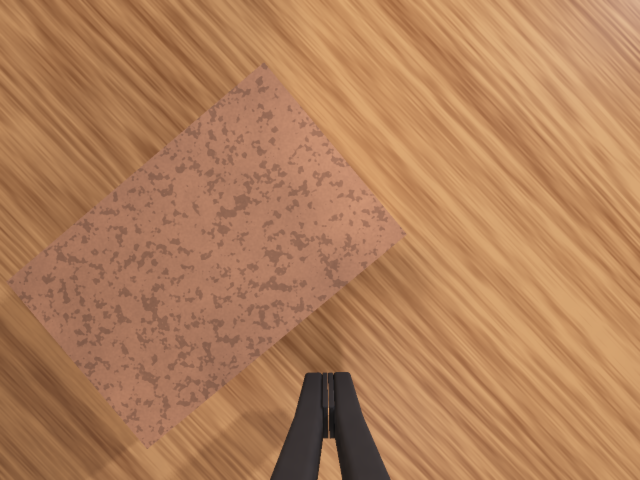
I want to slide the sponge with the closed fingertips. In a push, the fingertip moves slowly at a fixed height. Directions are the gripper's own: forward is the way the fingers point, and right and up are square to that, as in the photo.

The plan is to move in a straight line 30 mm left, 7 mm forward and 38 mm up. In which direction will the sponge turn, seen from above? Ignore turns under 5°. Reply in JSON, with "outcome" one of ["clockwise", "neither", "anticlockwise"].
{"outcome": "neither"}

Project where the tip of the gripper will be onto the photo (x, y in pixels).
[233, 268]
